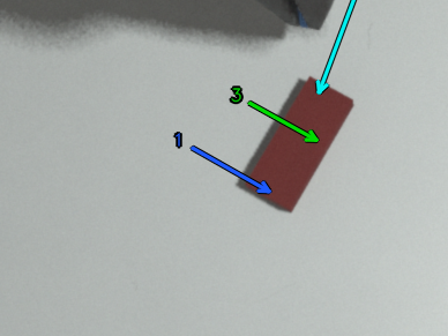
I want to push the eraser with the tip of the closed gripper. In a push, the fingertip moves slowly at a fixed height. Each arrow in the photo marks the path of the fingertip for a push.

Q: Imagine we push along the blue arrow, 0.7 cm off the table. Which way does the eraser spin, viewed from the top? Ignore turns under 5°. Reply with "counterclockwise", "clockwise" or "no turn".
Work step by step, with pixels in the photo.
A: The push goes from [192, 148] to [268, 191].
In the photo, it goes mostly right.
The center of mass is at [300, 144].
The push's line passes below the center of mass.
Pushing right, below the center of mass, turns it counterclockwise.
Answer: counterclockwise
